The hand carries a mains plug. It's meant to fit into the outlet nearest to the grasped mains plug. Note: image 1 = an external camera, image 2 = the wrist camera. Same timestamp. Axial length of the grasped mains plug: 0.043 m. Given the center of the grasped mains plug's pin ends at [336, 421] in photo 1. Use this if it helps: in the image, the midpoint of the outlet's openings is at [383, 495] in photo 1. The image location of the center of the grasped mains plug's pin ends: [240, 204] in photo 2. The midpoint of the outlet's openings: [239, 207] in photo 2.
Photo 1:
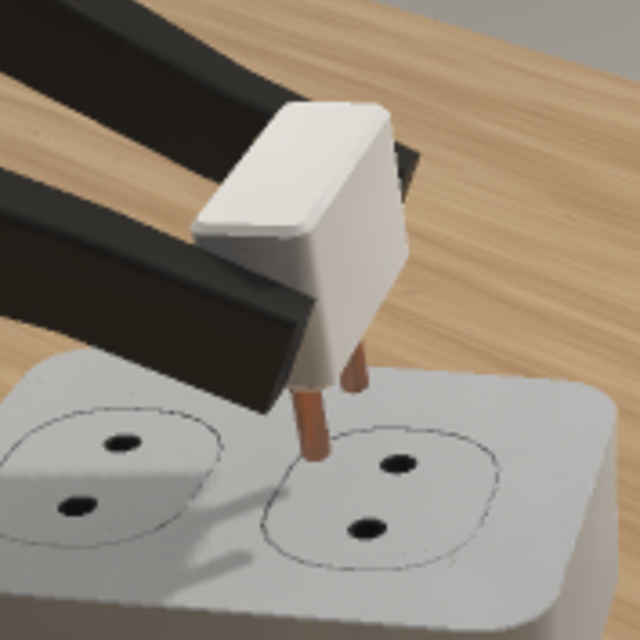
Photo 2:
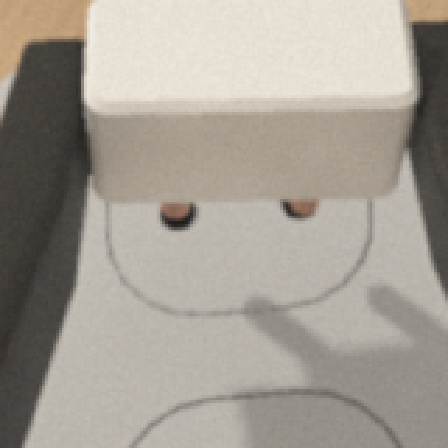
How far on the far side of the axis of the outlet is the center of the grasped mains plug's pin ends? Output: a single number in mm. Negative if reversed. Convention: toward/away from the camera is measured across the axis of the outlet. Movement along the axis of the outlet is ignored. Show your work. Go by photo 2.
Photo 2: tip at [240, 204], outlet at [239, 207]
Photo 1: tip at [336, 421], outlet at [383, 495]
Let g be the gap along the axis, d the offset away from photo 2's camera, and s the offset to the right in photo 2
s ≈ 0.2 mm
In photo 2 it looks 0.4 mm out along the axis: 0.48 g + 0.88 d = 0.4
In photo 1 it looks 11.6 mm out along the axis: 0.85 g - 0.16 d - 0.49 s = 11.6
Solving: g = 12.6 mm, d = -6.4 mm
Final answer: -6.4
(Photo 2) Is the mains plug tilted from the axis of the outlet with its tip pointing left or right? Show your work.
Tip at [240, 204]
30 mm back along its center line: [247, 98]
If it were straight, that would be at [233, 88]
The difference has a component of 13.0 px right
At about 7.6 px/mm, that's 13.0 / 7.6 = 1.7 mm
Its tail end leans asin(1.7 / 30) = 3° that way, so its tip points left
Final answer: left
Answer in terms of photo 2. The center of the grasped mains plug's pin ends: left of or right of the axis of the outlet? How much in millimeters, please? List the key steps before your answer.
Tip at [240, 204], outlet at [239, 207]
Gap along the axis ≈ 12.5 mm
Pushed straight in, it lands at [242, 246]
Its miss has a component of 1.3 px right
Scale that way ≈ 6.47 px/mm
Offset = 1.3 / 6.47 = 0.2 mm
Final answer: 0.2 mm right
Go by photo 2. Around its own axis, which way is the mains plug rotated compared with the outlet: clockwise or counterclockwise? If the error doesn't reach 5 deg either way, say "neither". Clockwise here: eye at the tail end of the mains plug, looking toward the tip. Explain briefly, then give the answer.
Across its tip, its midline runs from [161, 206] to [318, 202]
Matched to the outlet, that would run from [161, 209] to [318, 199]
So it's rolled about 2° clockwise
Final answer: neither
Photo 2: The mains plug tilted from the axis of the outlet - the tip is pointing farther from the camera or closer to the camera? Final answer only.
farther
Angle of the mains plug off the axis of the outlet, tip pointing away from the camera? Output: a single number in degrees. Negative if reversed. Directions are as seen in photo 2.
3
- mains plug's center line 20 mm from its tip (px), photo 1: [317, 304]
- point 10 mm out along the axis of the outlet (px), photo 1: [379, 438]
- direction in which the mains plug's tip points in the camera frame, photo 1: [0.05, 0.84, 0.54]
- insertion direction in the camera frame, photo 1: [-0.02, 0.87, 0.50]
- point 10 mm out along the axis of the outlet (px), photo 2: [237, 174]
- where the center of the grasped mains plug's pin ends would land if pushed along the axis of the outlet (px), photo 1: [342, 492]
